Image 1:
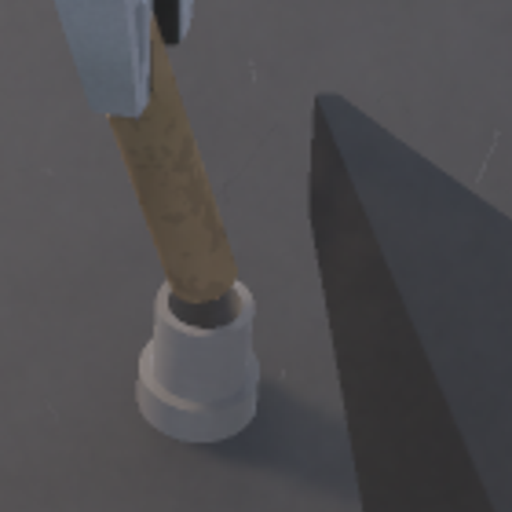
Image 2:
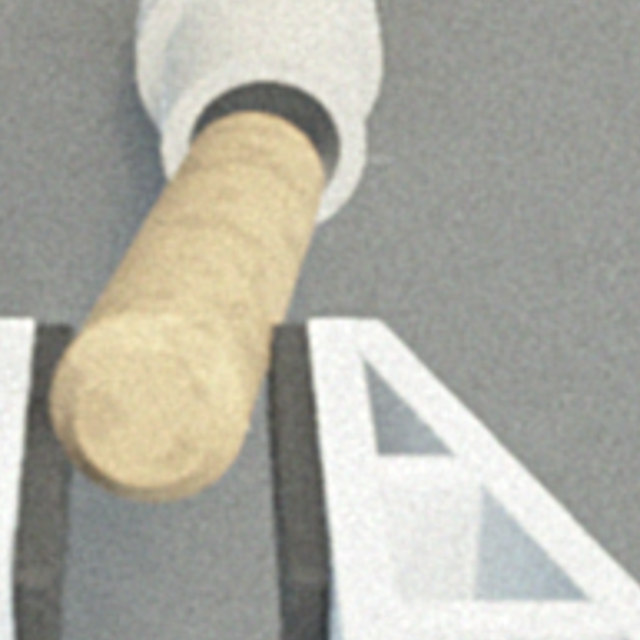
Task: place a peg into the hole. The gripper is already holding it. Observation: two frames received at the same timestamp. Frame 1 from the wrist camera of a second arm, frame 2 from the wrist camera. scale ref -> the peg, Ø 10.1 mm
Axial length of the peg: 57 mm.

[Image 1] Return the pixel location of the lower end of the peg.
(206, 284)
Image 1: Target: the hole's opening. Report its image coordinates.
(205, 302)
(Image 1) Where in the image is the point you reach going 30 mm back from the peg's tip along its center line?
(151, 127)
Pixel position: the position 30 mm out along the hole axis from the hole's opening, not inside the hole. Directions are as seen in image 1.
(219, 139)
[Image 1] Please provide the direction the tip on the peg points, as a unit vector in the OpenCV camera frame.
[0.27, 0.77, 0.58]
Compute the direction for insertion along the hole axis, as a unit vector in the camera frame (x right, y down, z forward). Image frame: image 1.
[-0.04, 0.82, 0.57]
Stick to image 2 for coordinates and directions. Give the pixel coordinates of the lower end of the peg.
(253, 180)
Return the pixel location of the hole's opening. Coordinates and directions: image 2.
(264, 149)
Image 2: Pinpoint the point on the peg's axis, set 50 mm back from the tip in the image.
(161, 380)
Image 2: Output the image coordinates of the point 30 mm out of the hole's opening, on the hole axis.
(277, 378)
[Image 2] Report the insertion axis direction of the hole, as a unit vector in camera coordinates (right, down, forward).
[0.00, -0.55, 0.83]
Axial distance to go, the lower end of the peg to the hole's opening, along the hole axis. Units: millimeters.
4.5 mm
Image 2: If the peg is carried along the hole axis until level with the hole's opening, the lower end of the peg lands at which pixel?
(251, 150)
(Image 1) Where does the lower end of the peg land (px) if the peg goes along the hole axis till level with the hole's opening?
(204, 306)
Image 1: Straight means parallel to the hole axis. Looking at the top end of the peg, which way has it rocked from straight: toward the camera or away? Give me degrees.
Toward the camera, 3.8°
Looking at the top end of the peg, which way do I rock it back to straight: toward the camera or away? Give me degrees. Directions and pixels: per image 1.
Away from the camera, 3.8°
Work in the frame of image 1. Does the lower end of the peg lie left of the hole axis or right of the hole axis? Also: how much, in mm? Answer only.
left, 0.1 mm
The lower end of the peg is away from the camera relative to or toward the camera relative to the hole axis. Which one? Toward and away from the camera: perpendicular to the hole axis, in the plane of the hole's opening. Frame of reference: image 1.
toward
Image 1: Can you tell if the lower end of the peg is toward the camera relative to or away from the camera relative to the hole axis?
toward
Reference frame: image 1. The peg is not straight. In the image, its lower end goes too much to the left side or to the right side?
right
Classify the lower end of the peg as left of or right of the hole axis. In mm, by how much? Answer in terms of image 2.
left, 0.9 mm
